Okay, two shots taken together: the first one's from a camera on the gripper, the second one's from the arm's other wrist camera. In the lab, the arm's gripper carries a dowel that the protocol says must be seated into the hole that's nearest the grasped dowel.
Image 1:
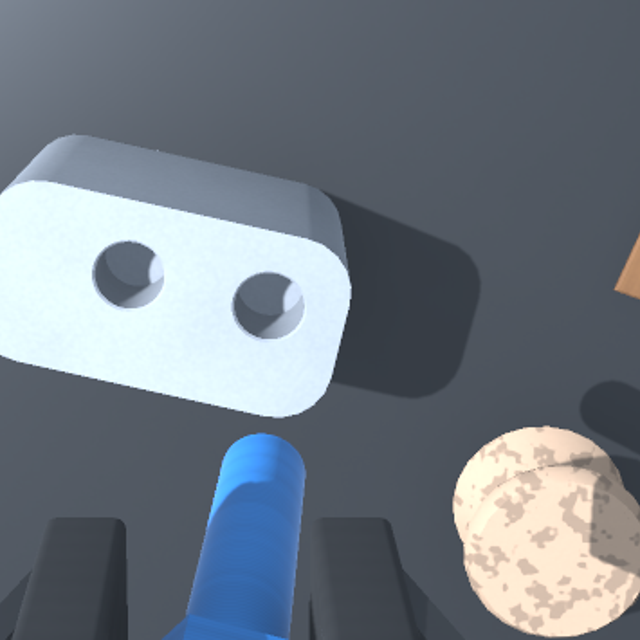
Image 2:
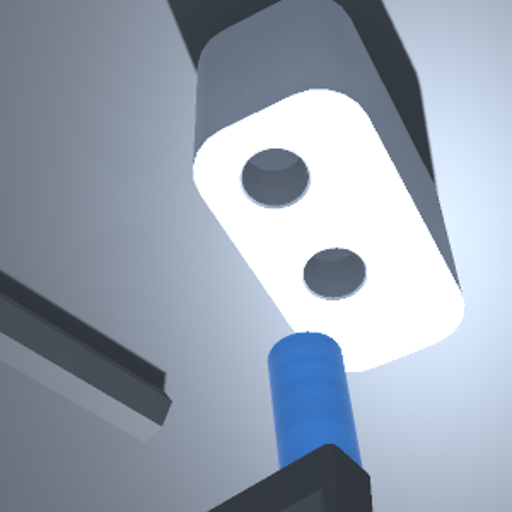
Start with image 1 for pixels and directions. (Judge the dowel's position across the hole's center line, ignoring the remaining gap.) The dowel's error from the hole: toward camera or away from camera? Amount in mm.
Away from camera, 3 mm.
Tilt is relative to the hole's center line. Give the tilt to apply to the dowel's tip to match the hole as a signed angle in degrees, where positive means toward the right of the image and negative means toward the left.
-4°
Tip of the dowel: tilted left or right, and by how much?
Right by 4°
